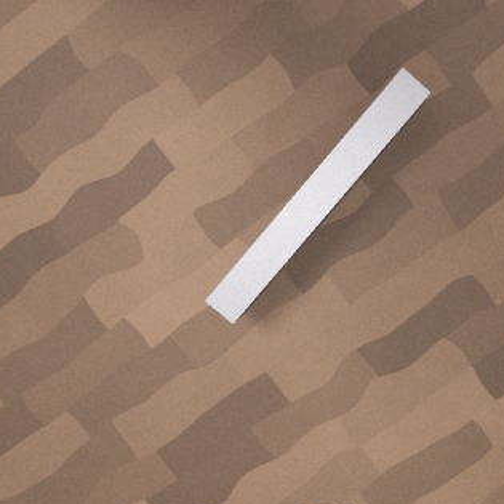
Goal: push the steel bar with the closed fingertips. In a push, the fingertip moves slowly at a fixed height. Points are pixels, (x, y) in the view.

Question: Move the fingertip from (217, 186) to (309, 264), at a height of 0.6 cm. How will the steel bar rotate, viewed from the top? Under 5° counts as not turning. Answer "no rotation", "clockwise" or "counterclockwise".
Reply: counterclockwise
